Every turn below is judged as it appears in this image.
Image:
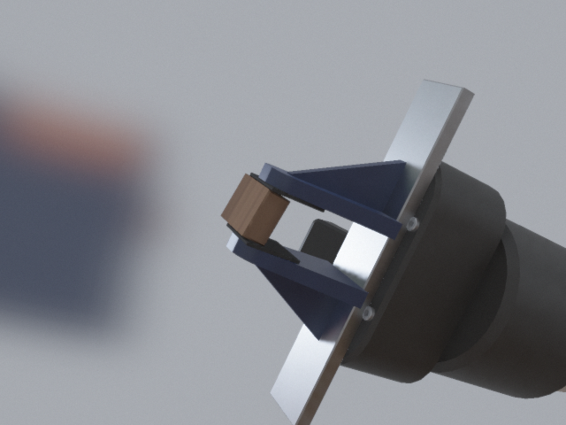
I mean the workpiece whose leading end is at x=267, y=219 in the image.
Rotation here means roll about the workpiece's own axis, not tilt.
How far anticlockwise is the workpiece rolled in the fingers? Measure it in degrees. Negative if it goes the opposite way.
-6
